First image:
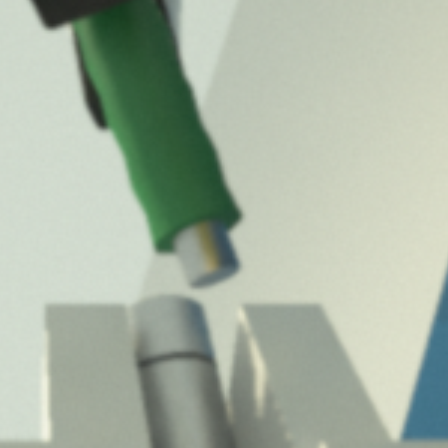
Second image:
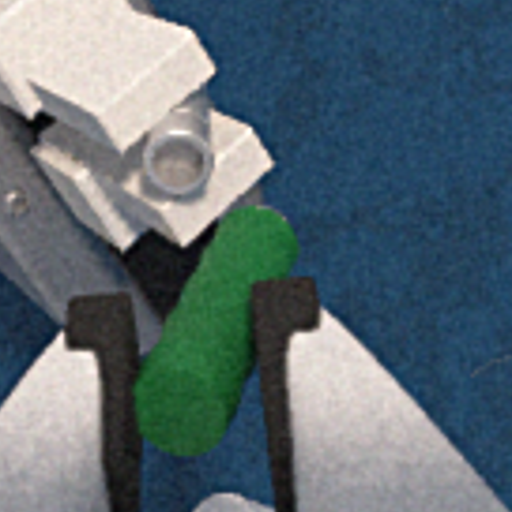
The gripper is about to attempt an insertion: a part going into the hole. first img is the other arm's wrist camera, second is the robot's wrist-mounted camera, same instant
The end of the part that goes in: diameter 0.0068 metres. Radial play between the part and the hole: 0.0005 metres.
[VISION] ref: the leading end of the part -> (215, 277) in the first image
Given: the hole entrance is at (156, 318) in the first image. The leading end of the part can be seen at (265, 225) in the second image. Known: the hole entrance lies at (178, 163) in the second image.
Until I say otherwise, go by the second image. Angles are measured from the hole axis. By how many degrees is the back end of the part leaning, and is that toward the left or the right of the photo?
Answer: 16°, toward the left.
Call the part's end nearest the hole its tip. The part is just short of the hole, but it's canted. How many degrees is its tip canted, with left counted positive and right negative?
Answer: -16°
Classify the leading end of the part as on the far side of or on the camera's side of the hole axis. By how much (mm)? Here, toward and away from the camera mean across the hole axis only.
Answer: 6 mm to the far side
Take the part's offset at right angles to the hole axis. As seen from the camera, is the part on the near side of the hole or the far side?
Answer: far
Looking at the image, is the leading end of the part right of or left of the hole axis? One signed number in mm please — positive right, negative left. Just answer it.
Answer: 12
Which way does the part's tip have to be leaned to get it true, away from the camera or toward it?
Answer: Toward
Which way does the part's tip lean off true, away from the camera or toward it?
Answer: Away
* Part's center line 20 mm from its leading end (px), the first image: (160, 135)
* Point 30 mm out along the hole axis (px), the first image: (114, 109)
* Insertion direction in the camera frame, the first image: [0.11, 0.89, -0.45]
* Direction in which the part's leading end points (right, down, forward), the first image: [0.30, 0.93, -0.23]
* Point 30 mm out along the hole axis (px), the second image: (181, 276)
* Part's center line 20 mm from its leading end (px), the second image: (233, 294)
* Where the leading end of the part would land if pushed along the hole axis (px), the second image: (260, 192)
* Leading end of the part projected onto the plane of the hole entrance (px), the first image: (231, 346)
